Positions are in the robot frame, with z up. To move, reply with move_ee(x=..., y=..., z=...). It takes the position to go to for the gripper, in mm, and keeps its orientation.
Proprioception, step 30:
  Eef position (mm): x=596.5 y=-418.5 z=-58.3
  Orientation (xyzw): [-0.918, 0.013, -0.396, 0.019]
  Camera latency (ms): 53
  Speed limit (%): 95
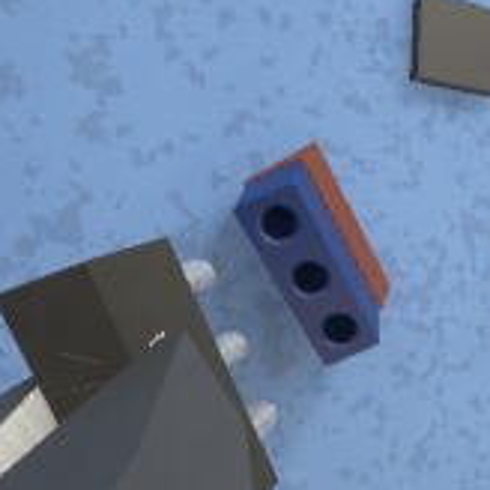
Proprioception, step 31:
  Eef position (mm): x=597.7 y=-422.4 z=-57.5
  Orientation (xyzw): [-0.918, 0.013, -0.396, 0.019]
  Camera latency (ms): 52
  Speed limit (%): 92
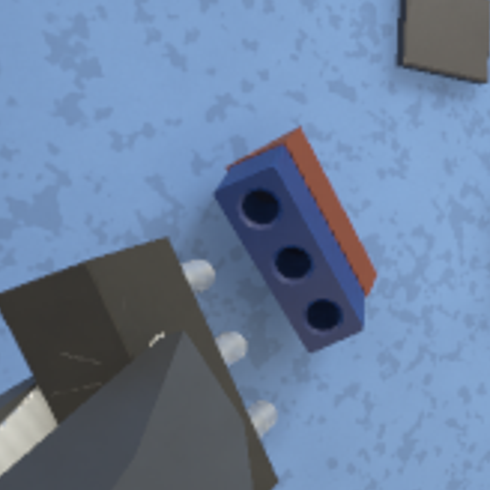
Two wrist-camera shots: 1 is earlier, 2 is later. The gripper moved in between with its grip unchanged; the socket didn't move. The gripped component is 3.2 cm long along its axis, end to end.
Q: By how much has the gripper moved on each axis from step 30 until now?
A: x=1.2 y=-3.9 z=0.8
